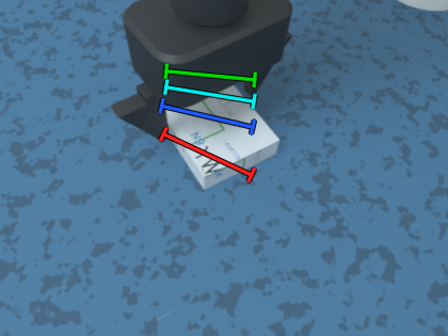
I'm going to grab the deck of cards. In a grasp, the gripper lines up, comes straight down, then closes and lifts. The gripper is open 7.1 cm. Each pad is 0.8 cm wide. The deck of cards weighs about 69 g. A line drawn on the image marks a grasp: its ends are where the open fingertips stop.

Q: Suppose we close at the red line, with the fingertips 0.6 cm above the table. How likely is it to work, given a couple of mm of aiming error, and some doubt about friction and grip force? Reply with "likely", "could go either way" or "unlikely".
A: unlikely
